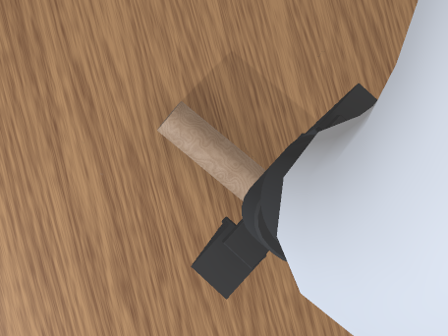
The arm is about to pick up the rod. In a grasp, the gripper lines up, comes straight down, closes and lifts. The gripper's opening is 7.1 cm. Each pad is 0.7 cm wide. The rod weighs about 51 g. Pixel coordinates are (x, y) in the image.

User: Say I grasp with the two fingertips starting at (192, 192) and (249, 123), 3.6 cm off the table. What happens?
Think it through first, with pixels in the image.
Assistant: Way in: clear.
Between the pads: nothing. They close 0.4 cm short of it.
Answer: The fingers miss it, and close on air.
